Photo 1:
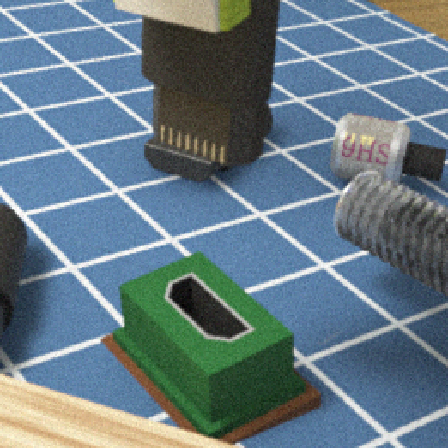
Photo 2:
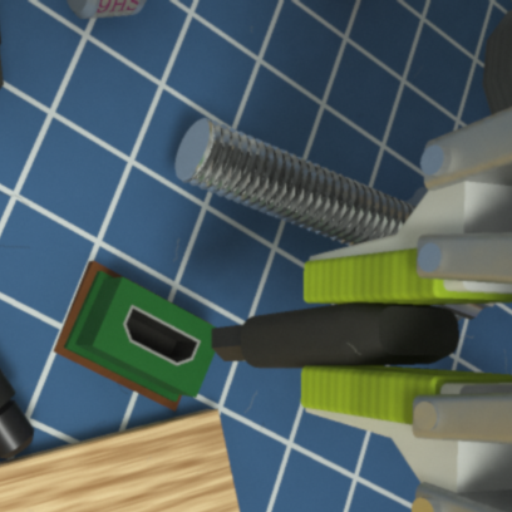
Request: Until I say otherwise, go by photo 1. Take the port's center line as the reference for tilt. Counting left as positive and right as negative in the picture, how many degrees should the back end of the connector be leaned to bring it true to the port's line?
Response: 5°
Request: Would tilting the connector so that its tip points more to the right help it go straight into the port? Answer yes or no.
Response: yes
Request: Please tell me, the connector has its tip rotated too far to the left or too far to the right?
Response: Too far to the left.
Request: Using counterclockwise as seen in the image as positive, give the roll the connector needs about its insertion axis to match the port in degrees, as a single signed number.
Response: -24
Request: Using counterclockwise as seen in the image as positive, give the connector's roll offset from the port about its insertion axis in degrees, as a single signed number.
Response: 24
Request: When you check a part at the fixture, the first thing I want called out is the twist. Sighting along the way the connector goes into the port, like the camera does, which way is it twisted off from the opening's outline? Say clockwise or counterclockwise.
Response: counterclockwise
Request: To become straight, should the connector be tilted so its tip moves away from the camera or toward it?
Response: It should be tilted so its tip moves away from the camera.
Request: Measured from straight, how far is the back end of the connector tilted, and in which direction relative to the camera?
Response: 2°, away from the camera
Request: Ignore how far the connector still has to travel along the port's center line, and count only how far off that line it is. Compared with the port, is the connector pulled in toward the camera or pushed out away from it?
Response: Pulled in
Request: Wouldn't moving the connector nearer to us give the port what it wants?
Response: No
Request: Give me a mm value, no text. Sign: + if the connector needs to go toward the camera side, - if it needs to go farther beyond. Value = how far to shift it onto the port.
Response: -2
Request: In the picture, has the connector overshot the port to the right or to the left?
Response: It has overshot to the right.
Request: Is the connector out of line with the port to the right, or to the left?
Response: right
